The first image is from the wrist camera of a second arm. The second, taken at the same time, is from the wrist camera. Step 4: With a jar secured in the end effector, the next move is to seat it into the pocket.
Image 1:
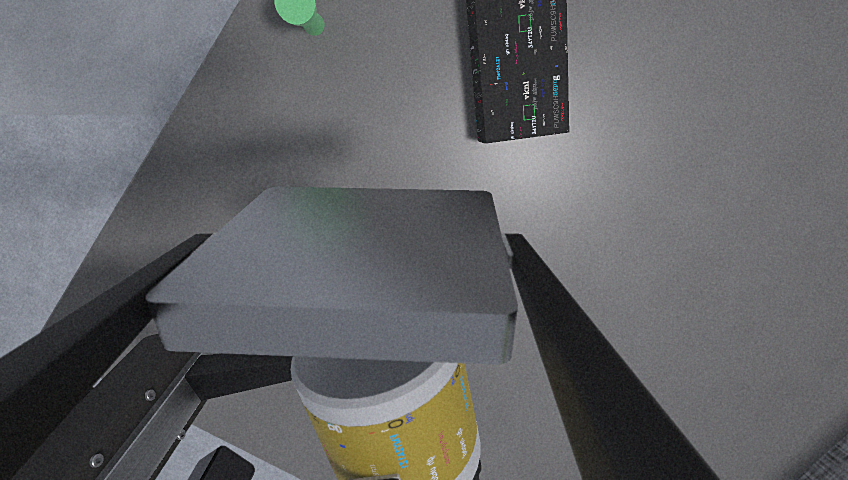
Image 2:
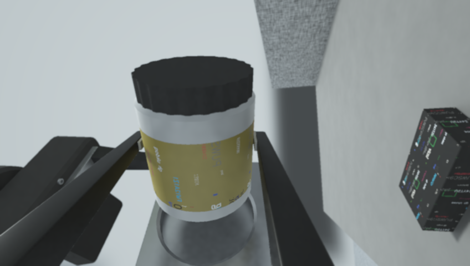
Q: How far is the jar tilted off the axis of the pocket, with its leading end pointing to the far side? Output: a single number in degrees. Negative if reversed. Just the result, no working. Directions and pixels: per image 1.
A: +2
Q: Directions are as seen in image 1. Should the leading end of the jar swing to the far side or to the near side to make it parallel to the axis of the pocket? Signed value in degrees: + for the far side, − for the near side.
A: -2
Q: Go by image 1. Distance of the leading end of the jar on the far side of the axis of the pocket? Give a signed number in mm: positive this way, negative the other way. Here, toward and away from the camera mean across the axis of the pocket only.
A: -2
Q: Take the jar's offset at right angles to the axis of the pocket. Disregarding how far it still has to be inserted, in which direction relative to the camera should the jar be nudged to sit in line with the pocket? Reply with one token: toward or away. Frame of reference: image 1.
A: away
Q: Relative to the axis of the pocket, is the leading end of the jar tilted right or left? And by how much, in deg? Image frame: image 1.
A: 11° left
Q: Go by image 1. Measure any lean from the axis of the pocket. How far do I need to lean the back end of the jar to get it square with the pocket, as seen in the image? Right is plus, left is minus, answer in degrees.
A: -11°
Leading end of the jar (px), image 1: (372,336)
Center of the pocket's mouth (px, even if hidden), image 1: (354,275)
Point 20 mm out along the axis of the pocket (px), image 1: (358,322)
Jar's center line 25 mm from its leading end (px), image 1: (388,385)
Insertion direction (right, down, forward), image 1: [0.00, -0.89, -0.45]
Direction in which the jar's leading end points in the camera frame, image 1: [-0.19, -0.88, -0.44]
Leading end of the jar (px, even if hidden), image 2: (204,185)
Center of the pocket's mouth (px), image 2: (207,212)
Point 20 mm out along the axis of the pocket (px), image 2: (204,196)
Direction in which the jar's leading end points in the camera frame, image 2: [0.00, 0.86, 0.50]
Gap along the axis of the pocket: 25 mm
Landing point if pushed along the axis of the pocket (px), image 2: (207,205)
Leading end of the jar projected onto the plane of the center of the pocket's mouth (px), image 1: (368,277)
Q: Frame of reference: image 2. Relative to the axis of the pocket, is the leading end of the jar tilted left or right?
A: Left
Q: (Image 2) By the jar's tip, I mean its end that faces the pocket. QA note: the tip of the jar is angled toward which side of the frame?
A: Left
